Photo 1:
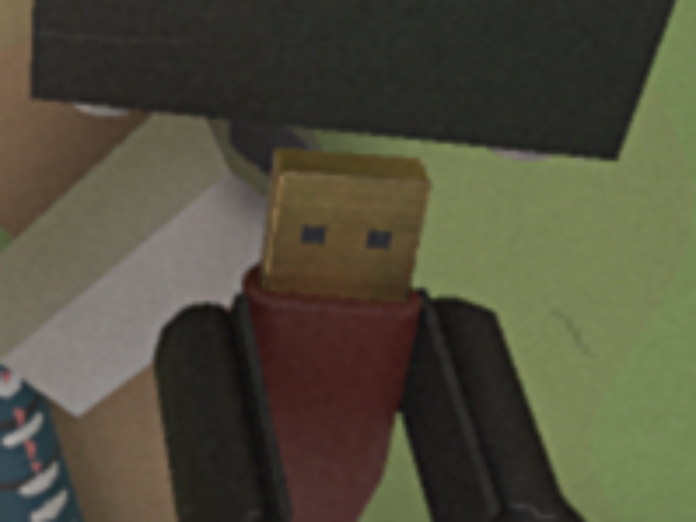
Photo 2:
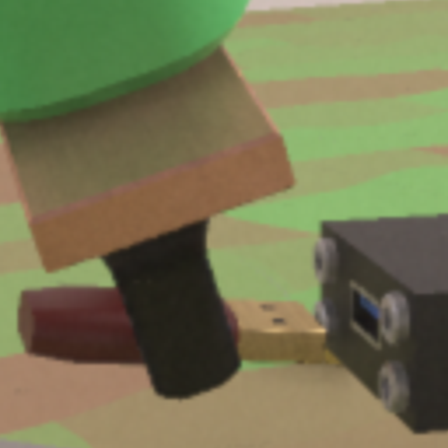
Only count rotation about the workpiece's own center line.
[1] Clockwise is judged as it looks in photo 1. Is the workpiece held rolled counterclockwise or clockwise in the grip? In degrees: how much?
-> 10 degrees clockwise
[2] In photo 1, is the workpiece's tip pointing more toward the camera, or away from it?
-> toward
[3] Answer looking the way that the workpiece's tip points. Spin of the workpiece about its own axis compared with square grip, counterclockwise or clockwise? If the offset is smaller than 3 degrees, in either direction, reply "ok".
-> counterclockwise
